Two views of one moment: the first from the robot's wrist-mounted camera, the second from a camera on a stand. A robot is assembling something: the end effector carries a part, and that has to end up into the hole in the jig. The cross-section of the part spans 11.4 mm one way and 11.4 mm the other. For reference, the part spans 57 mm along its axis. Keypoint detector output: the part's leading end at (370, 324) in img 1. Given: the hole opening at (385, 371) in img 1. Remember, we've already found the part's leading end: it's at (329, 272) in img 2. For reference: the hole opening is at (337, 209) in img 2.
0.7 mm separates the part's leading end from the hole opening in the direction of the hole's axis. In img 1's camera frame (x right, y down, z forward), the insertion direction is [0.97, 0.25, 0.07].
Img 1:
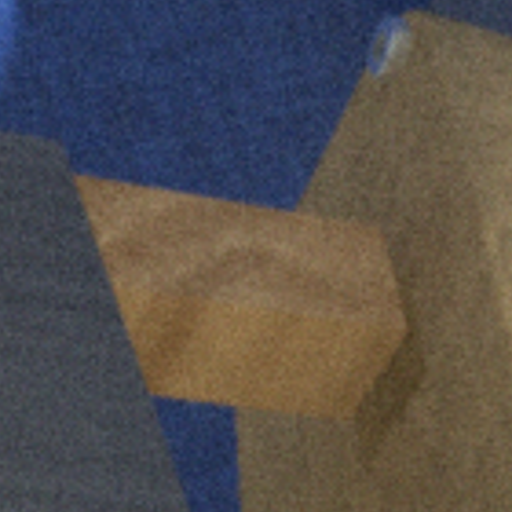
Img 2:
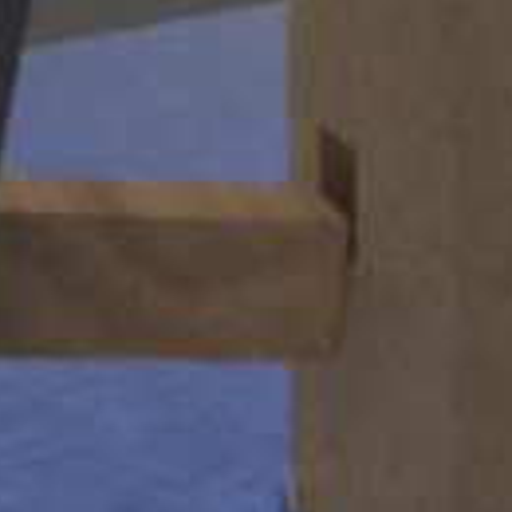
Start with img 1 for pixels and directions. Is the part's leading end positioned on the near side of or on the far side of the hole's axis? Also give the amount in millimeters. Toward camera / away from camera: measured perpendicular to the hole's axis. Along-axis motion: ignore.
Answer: Far side, 3.7 mm

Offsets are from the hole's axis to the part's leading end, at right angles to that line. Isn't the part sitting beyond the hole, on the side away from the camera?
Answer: Yes

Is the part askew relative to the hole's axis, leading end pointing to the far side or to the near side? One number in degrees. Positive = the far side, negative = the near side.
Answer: 4

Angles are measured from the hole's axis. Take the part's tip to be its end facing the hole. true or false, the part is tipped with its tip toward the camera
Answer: false

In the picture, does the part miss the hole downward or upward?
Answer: It misses upward in the picture.

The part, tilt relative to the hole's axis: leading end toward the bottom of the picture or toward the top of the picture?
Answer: Up

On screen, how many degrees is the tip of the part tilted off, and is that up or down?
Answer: 4°, up

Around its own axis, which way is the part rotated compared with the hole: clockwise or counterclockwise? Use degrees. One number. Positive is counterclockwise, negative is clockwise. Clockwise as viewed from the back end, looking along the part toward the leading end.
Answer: -2
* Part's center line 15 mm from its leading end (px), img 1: (202, 299)
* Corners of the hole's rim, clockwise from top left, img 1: (406, 269), (427, 375), (362, 473), (348, 367)
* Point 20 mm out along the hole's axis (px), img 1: (150, 318)
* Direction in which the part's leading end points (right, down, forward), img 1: [0.97, 0.18, 0.15]
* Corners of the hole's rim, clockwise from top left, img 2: (318, 122), (356, 151), (356, 301), (319, 264)
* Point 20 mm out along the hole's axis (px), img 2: (84, 226)
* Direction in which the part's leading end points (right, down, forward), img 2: [0.95, 0.04, 0.31]
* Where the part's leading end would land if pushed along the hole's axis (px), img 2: (337, 271)
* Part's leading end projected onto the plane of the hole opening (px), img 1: (378, 326)

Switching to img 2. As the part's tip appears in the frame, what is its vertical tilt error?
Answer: Tip tilted down

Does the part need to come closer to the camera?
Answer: Yes.
